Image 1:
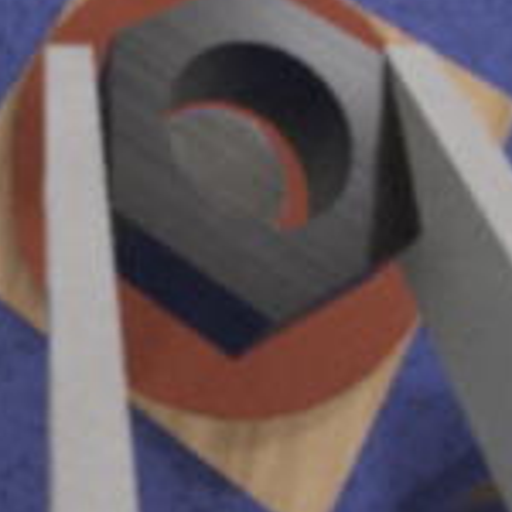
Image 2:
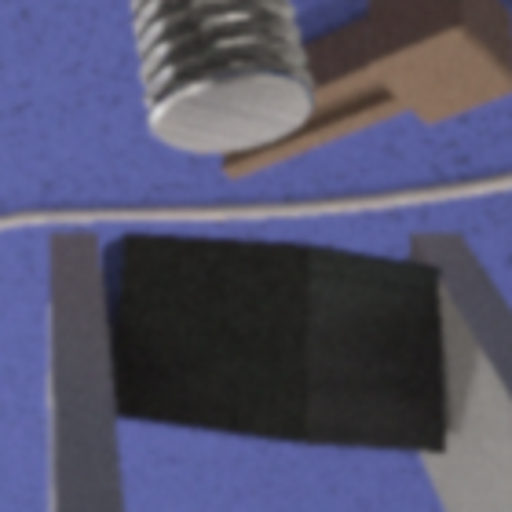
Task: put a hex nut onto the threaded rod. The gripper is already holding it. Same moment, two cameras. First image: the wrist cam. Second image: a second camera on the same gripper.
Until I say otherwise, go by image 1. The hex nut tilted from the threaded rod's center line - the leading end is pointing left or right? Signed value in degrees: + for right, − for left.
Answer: -10
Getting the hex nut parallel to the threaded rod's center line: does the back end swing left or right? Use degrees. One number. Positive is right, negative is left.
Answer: -10
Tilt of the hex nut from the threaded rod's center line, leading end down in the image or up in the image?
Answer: down
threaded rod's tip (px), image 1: (212, 184)
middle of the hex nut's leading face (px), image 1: (223, 185)
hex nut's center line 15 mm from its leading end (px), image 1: (255, 136)
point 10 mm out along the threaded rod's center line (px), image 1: (218, 179)
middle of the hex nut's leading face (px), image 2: (261, 254)
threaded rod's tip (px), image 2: (232, 118)
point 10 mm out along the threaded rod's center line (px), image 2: (248, 200)
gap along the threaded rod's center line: 16 mm
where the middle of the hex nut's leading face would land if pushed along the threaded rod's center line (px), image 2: (233, 115)
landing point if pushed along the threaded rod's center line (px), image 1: (213, 191)
